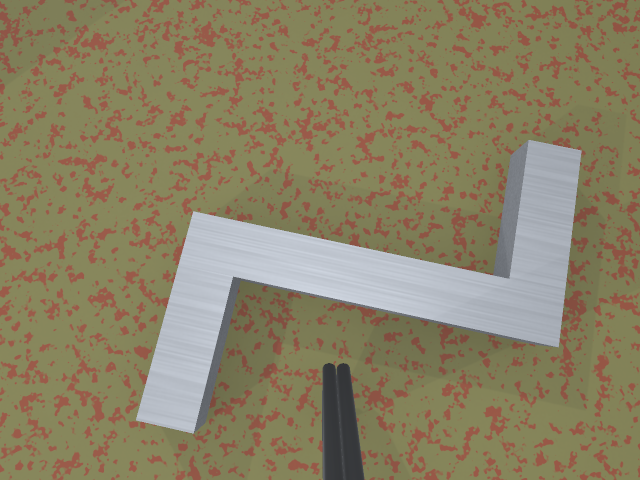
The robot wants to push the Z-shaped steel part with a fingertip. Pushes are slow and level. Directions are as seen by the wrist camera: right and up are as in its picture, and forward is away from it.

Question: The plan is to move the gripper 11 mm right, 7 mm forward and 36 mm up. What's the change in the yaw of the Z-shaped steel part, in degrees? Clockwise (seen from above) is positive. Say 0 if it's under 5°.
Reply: 0

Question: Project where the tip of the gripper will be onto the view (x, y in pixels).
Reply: (373, 252)

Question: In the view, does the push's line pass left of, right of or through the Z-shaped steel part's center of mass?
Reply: Through it

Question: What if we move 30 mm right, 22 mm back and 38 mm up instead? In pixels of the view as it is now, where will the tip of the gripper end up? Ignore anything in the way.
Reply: (480, 247)

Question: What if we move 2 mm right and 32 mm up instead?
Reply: (344, 269)
